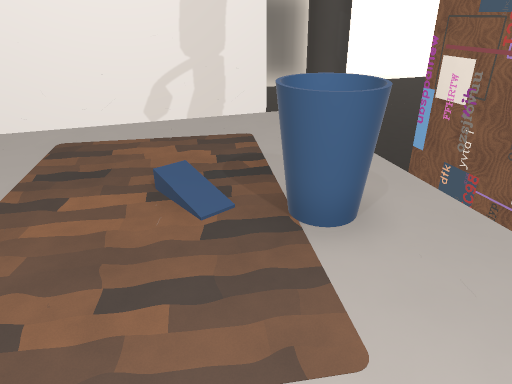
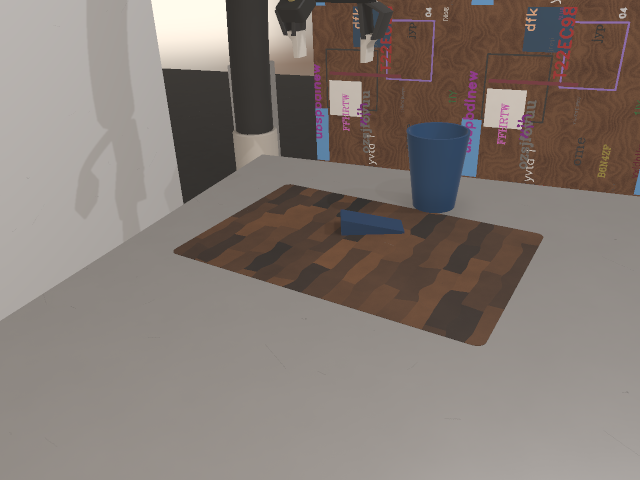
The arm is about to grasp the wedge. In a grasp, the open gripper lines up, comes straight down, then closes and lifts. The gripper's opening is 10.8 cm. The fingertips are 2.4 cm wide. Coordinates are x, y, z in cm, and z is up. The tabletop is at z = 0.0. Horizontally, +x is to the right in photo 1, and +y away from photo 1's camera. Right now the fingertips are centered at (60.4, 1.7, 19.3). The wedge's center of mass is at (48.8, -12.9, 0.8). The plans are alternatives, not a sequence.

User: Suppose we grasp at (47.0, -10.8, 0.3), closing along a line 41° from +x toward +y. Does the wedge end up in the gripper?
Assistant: Yes

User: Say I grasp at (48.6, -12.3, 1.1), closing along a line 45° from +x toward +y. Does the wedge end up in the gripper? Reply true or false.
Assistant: true

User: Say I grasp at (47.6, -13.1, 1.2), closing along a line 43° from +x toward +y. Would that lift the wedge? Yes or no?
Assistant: Yes

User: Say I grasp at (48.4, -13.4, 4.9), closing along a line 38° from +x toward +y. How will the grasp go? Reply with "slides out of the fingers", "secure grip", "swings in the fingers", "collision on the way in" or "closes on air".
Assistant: closes on air

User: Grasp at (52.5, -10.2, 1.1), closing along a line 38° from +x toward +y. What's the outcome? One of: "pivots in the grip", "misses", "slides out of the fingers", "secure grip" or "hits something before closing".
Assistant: hits something before closing

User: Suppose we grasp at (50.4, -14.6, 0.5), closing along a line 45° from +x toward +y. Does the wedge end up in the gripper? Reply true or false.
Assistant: true

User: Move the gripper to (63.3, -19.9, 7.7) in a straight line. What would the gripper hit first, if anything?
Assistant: The cup

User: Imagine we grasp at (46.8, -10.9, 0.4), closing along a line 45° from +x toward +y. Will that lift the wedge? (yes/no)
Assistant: yes

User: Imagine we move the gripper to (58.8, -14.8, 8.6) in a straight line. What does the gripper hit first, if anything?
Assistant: The cup

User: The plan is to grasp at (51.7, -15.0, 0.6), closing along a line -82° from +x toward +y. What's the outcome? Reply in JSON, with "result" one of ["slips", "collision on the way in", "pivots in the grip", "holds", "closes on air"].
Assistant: {"result": "slips"}
